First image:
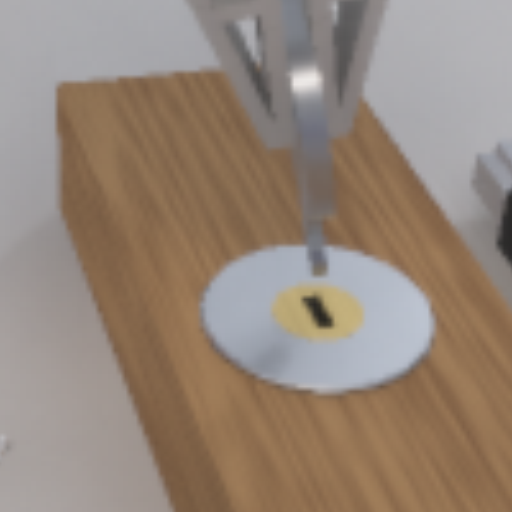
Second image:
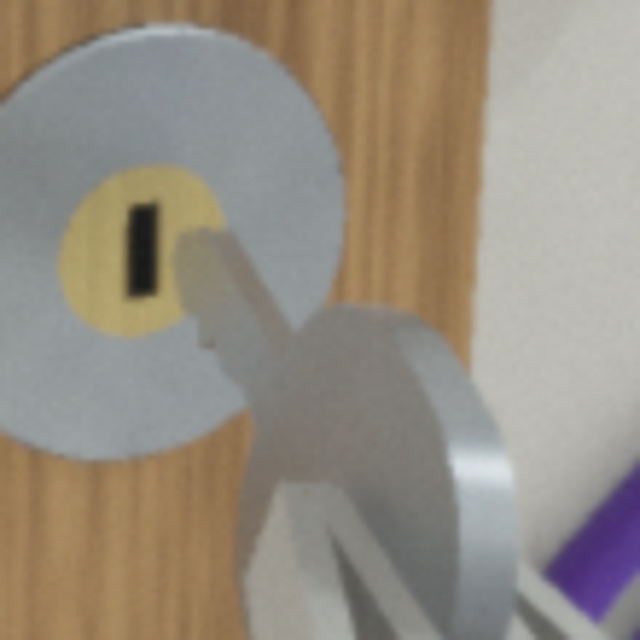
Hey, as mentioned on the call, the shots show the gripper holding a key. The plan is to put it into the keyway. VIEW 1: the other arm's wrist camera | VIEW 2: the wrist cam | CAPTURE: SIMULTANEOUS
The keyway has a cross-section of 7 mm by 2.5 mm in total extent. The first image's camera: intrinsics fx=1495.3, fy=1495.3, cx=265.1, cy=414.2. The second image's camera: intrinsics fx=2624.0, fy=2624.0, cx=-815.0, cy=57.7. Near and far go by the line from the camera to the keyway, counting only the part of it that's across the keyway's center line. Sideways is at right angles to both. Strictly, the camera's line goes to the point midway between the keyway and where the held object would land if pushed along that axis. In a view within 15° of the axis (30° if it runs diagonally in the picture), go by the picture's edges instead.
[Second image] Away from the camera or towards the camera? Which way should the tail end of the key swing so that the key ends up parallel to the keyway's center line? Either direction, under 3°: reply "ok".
away
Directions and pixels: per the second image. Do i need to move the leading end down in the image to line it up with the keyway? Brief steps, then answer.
Leading end at (189, 245), keyway at (142, 251)
Gap along the axis ≈ 5.2 mm
Pushed straight in, it lands at (145, 221)
Its miss has a component of 27.8 px up in the image
Scale that way ≈ 14.79 px/mm
Offset = 27.8 / 14.79 = 1.9 mm
So: yes
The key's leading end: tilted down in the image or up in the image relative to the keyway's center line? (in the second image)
up
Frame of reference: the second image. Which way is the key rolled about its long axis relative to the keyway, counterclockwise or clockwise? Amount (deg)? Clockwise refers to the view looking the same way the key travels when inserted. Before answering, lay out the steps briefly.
Across its leading end, its midline runs from (174, 244) to (204, 247)
Matched to the keyway, that would run from (173, 246) to (204, 245)
So it's rolled about 8° clockwise
So: clockwise, 8°
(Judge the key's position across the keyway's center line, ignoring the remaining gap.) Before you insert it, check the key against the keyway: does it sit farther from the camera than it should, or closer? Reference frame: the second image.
Closer
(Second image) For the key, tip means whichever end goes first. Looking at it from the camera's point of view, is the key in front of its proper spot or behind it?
front
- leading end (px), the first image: (318, 270)
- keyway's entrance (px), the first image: (318, 311)
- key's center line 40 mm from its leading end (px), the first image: (293, 45)
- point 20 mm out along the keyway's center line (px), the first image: (333, 184)
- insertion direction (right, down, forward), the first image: [-0.07, 0.75, 0.66]
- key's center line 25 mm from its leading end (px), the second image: (324, 478)
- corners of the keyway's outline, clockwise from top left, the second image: (126, 205), (160, 200), (158, 295), (124, 301)
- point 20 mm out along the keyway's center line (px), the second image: (321, 358)
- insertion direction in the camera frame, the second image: [-0.20, -0.26, 0.94]
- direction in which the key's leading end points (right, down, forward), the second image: [0.02, -0.47, 0.88]
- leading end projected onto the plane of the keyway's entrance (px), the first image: (314, 301)
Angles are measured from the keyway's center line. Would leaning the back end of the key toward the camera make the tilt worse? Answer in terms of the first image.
Yes
